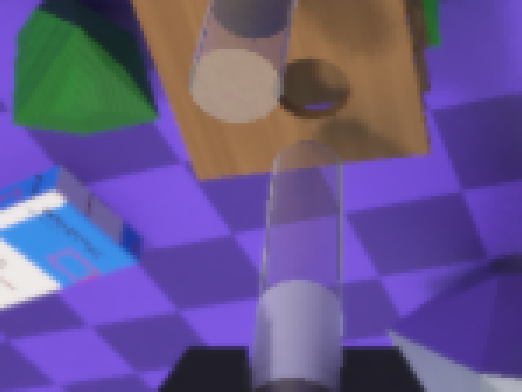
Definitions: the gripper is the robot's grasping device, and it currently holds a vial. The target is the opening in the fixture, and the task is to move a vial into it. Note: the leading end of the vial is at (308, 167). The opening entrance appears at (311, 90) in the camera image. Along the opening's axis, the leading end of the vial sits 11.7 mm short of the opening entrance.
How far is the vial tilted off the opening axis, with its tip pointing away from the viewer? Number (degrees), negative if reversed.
9.4
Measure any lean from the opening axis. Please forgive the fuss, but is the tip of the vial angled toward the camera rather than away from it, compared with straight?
No
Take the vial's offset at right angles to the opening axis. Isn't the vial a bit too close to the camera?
No
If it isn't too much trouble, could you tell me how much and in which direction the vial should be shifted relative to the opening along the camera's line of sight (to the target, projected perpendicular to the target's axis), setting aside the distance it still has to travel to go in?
3.8 mm toward the camera
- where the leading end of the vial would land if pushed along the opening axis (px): (314, 112)
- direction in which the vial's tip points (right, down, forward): [0.00, -0.62, 0.78]
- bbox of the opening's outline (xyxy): [274, 59, 349, 119]
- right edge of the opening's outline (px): (349, 94)
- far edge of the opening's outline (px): (308, 119)
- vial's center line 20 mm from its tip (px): (302, 258)
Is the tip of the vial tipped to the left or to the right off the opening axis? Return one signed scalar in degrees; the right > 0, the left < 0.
-1.4
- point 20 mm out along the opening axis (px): (300, 188)
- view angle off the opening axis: 37.7°
